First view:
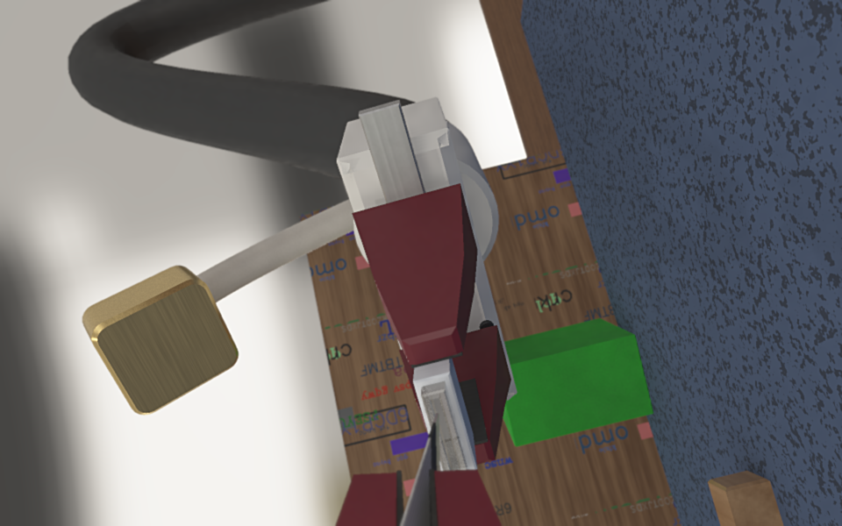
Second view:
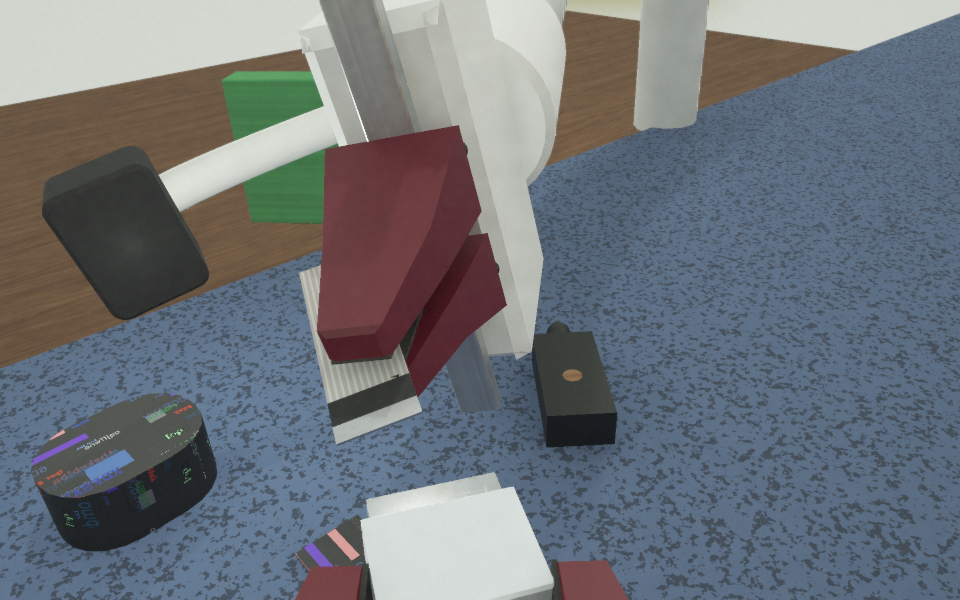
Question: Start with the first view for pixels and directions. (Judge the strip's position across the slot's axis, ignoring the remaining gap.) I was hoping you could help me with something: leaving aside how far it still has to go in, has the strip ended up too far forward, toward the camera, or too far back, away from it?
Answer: forward
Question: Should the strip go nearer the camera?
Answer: No
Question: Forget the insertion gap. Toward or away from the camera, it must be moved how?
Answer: Away from the camera
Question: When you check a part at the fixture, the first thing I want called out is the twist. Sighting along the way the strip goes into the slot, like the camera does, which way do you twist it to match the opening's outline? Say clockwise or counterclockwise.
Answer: counterclockwise
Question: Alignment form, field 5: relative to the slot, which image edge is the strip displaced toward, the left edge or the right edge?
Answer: Left edge
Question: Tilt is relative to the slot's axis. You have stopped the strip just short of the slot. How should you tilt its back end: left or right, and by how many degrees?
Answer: Right, 8°
